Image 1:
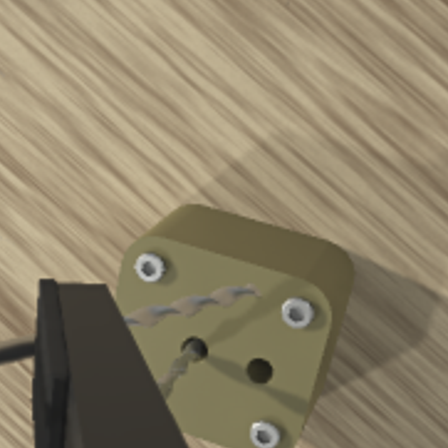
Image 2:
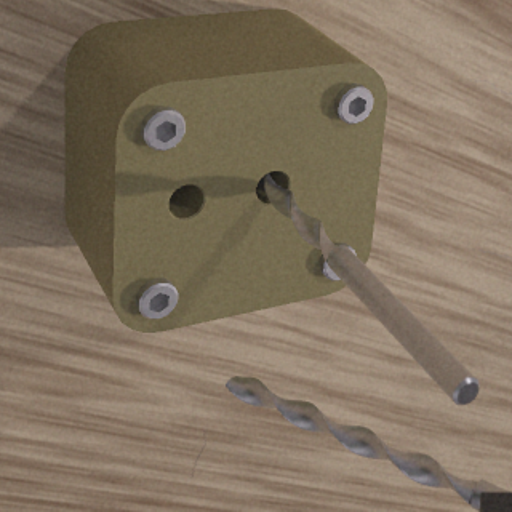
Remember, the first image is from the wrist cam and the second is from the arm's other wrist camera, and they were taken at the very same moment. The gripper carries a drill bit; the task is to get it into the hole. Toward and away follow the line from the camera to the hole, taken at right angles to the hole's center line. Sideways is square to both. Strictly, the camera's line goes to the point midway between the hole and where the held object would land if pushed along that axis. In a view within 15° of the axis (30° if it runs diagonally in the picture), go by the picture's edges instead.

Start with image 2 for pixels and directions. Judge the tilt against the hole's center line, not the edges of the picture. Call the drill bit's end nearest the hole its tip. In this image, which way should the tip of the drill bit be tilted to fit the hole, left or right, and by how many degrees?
Right, 26 degrees
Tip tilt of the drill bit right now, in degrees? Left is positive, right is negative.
+26°
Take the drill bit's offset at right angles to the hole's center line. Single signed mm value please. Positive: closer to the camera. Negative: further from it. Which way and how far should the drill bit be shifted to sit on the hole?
17
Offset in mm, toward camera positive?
-17 mm
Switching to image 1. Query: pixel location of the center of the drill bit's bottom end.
(254, 290)
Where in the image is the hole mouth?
(260, 371)
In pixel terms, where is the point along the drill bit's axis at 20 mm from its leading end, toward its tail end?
(156, 314)
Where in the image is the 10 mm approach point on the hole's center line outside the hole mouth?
(244, 395)
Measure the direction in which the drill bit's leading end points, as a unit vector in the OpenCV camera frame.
[0.80, -0.18, 0.58]
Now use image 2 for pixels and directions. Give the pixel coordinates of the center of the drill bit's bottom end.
(232, 382)
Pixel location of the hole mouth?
(186, 202)
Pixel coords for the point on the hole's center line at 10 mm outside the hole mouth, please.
(217, 241)
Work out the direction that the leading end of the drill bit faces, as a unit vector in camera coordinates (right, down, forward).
[-0.84, -0.20, 0.51]
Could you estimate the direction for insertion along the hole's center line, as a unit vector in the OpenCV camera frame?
[-0.46, -0.33, 0.83]
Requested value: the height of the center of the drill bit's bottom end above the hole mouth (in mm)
12
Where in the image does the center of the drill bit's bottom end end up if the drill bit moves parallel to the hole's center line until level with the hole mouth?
(196, 327)
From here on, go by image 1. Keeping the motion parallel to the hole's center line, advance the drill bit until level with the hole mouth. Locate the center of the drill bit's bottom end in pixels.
(273, 266)
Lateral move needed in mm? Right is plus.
-1 mm
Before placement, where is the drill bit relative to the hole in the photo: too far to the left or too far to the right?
It's too far to the right.
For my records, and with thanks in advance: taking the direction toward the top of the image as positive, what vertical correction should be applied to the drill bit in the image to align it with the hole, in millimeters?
-19 mm
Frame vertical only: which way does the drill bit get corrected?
Toward the bottom
